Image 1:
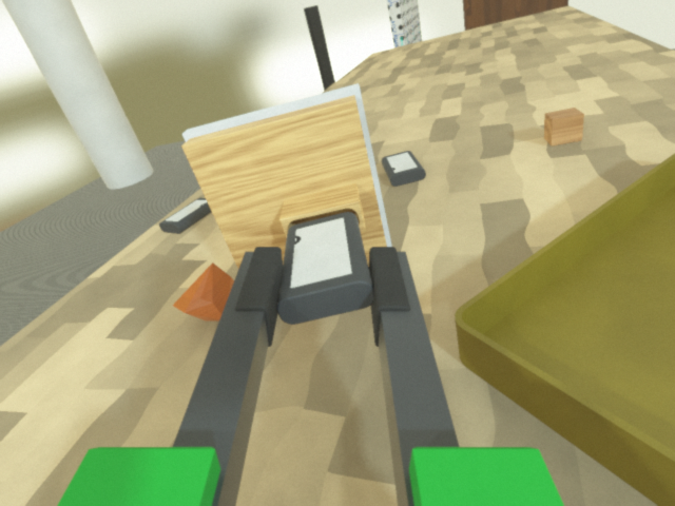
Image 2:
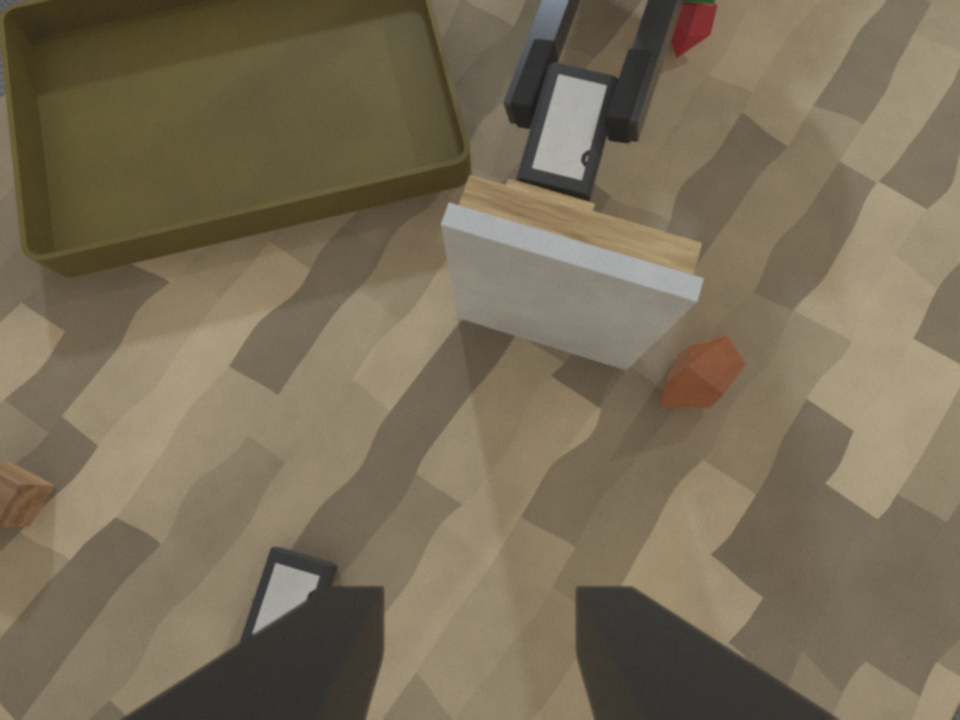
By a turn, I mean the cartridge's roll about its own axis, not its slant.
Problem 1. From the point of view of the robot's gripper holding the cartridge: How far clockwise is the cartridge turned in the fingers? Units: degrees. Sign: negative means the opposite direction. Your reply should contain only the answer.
-14

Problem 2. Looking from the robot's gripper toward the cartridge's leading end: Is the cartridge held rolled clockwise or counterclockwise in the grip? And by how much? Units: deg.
Counterclockwise, 14°
